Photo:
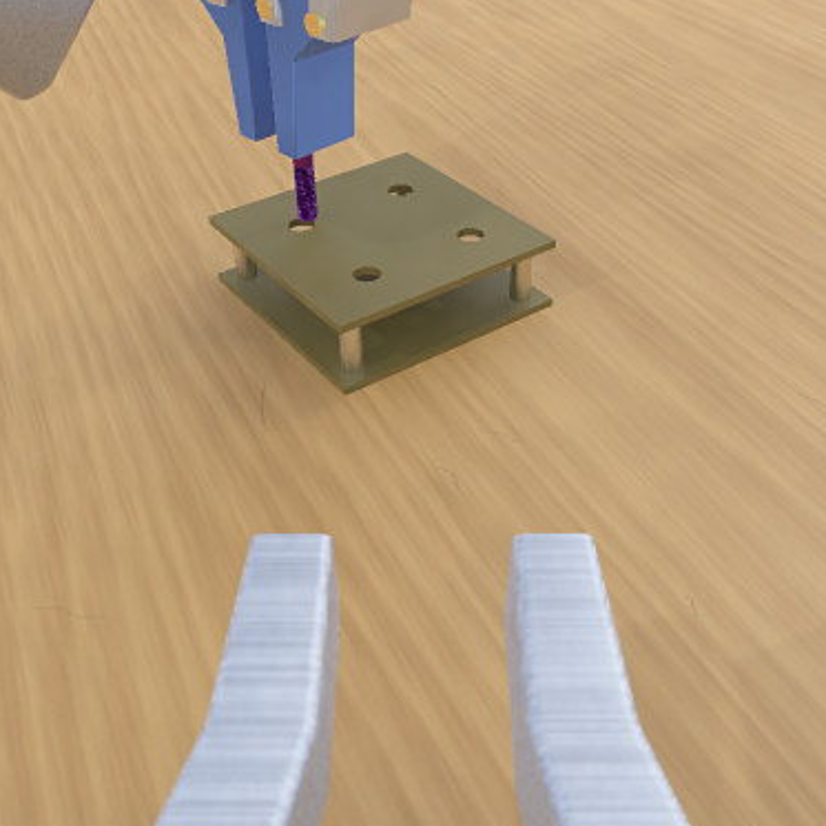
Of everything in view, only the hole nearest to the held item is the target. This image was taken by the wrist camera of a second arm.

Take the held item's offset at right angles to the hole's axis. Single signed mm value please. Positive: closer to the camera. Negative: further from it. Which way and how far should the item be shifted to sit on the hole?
2.9
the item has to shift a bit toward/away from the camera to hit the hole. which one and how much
toward, 2.9 mm
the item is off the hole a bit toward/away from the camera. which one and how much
away, 2.9 mm
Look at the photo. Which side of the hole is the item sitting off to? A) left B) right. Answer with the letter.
B
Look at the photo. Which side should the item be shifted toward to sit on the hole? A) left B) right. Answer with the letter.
A
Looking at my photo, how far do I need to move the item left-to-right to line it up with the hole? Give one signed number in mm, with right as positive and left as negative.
-1.8 mm
